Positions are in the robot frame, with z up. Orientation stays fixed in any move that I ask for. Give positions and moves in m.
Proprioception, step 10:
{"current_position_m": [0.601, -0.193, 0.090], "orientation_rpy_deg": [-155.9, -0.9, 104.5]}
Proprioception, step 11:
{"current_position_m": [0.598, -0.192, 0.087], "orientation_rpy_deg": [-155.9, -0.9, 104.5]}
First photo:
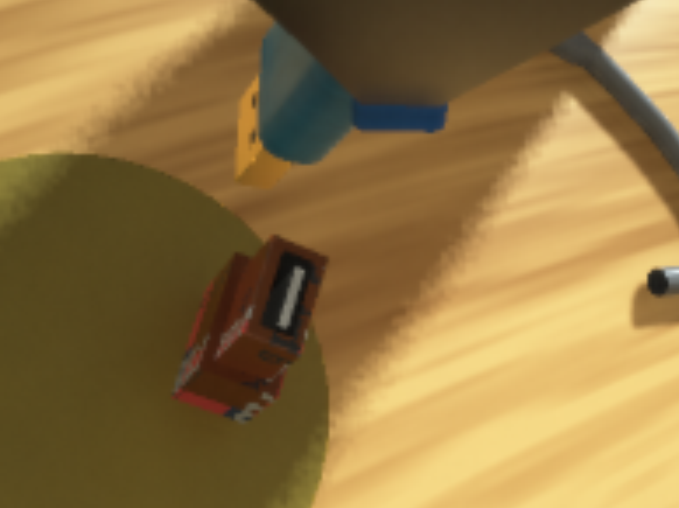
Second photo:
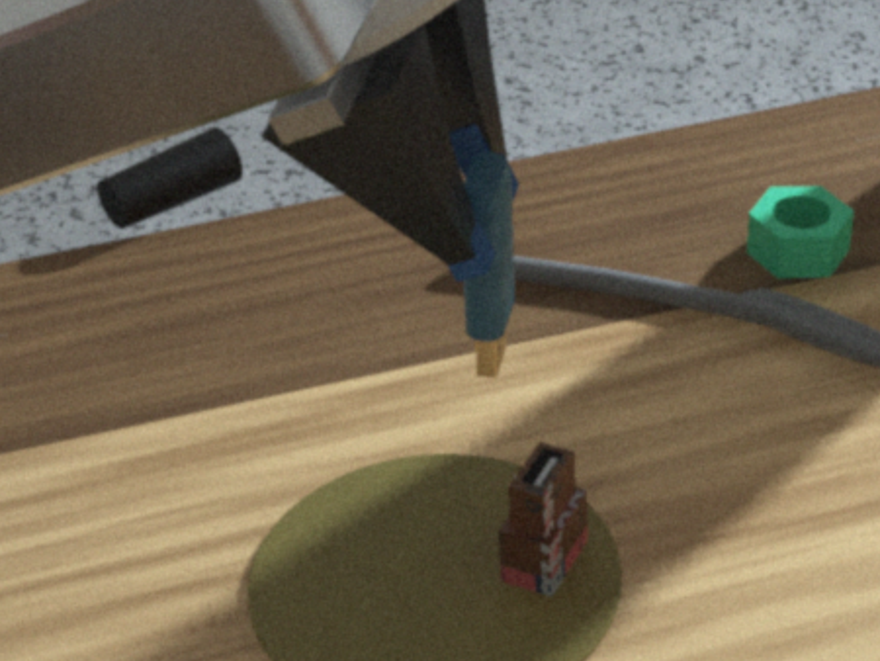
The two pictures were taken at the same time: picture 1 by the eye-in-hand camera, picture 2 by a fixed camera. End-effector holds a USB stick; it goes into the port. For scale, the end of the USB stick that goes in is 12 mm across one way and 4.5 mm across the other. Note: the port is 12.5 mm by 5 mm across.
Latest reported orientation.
[-155.9, -0.9, 104.5]
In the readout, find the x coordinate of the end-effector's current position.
0.598
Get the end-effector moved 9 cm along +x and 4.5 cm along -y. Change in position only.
[0.090, -0.045, 0.000]
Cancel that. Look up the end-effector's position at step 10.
[0.601, -0.193, 0.090]
